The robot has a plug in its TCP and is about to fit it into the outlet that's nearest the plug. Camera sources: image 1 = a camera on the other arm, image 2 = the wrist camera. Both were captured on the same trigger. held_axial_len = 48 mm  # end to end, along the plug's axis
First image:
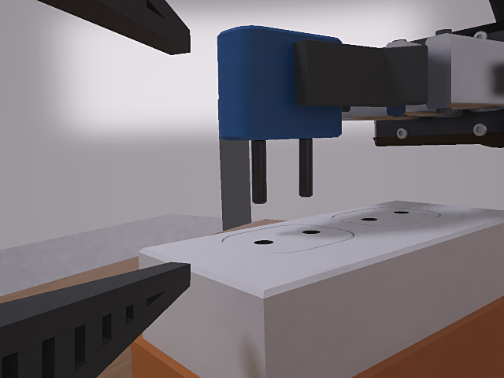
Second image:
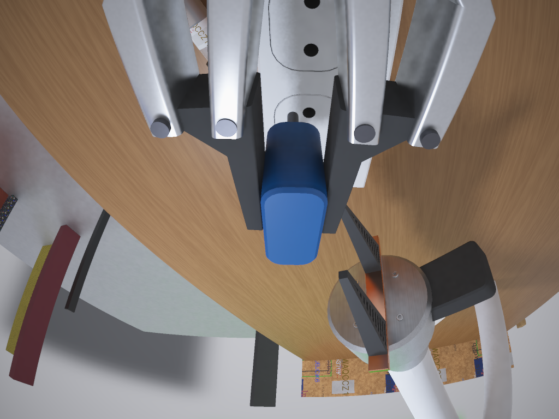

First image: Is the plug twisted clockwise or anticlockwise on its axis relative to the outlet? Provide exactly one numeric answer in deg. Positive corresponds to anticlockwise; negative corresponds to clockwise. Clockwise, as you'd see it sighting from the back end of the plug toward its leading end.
-1
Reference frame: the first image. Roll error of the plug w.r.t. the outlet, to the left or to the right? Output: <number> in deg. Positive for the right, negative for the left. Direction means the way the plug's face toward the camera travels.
-1
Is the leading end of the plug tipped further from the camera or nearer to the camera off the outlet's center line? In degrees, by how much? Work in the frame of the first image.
Further, 1°
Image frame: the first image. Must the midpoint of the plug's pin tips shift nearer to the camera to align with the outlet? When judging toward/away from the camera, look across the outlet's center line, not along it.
Yes
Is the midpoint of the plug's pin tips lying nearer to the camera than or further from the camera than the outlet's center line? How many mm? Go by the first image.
Further, 8.4 mm
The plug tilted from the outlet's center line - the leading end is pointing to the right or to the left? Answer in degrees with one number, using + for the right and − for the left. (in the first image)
-1
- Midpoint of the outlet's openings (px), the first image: (288, 237)
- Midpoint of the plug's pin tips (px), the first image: (283, 199)
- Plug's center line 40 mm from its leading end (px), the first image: (282, 65)
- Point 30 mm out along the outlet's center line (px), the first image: (285, 132)
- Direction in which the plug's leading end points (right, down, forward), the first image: [0.02, 0.99, 0.12]
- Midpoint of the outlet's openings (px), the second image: (308, 130)
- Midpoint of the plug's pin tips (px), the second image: (292, 134)
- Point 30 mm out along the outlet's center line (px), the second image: (309, 178)
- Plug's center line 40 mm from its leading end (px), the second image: (292, 213)
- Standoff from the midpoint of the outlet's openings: 9.8 mm
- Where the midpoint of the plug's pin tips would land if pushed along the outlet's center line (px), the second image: (292, 121)
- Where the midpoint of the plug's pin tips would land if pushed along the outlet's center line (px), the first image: (284, 231)
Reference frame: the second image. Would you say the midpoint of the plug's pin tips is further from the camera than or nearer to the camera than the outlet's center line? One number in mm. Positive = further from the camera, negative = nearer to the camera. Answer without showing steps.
-5.0
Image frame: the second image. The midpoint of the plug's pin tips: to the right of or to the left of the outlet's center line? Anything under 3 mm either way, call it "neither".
Left
